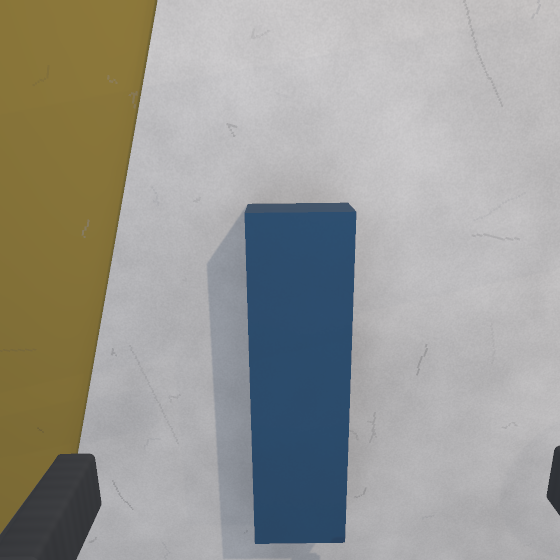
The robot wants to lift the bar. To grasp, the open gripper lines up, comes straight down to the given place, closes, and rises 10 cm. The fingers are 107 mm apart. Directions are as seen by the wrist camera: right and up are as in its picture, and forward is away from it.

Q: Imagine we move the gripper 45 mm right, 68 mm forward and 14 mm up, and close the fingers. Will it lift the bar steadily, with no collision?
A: No
